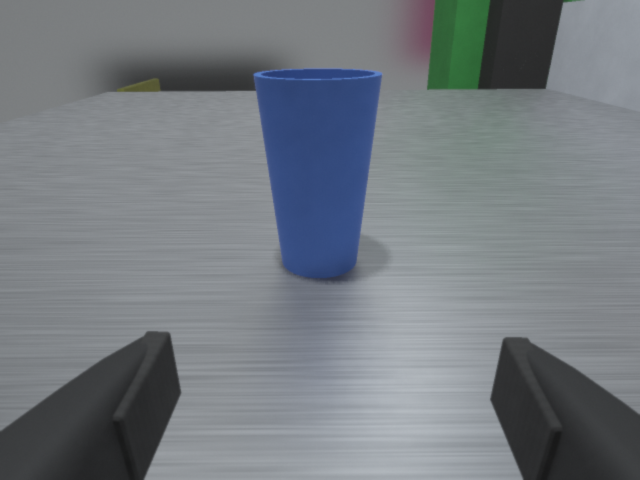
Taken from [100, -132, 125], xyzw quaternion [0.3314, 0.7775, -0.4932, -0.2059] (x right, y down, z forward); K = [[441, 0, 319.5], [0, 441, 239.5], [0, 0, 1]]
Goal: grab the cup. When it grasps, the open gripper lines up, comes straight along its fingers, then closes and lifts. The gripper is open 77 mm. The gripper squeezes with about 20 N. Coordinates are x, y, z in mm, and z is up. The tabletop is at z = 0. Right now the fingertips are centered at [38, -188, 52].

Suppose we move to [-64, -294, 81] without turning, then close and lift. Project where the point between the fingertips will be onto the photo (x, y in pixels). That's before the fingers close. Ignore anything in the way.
[315, 126]

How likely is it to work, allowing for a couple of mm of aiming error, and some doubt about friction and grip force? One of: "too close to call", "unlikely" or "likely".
likely

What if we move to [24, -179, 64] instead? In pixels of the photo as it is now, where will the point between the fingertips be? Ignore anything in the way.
[401, 314]
